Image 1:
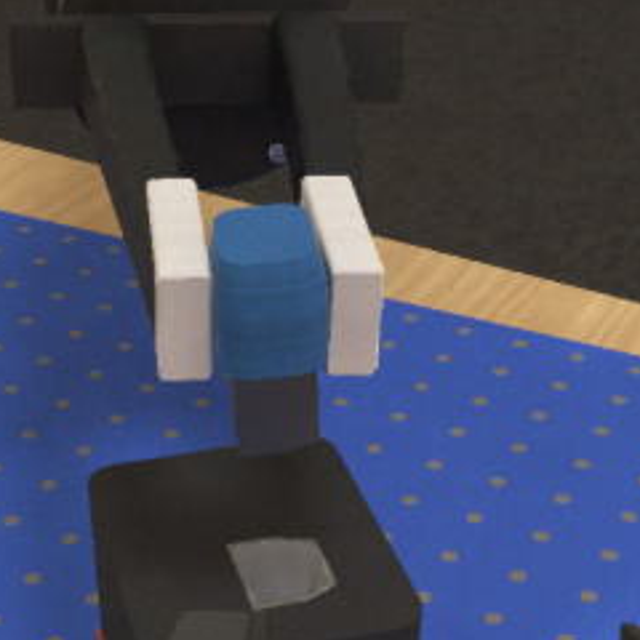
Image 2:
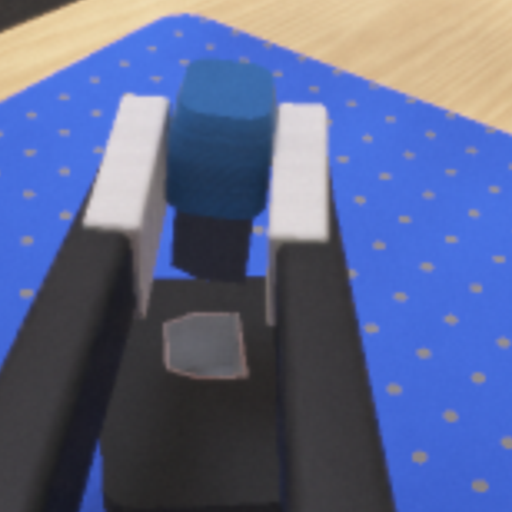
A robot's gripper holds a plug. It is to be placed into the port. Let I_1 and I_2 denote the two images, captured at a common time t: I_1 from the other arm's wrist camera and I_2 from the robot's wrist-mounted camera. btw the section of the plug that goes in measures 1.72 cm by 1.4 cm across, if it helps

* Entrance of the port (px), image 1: (283, 569)
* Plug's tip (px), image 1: (274, 424)
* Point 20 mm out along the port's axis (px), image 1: (284, 479)
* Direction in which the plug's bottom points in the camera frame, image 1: [0.06, 0.73, 0.68]
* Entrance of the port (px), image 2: (203, 345)
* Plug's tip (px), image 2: (211, 251)
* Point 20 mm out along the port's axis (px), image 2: (205, 273)
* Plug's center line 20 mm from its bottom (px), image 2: (219, 164)
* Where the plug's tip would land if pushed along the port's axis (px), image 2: (208, 358)
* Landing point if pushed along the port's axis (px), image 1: (273, 556)
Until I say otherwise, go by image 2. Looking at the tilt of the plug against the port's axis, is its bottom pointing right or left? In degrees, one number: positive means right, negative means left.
-3.1
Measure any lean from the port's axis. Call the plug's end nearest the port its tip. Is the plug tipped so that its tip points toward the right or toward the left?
Its tip points toward the left.
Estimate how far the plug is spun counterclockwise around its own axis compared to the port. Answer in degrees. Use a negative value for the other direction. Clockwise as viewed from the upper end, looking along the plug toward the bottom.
-9.1
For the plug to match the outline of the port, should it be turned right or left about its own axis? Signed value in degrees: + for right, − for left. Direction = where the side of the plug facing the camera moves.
9.1
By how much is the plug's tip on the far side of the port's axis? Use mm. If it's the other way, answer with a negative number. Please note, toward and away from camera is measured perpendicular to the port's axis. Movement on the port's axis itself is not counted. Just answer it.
-3.9
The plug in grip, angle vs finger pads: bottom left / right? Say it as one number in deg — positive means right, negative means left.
-4.8
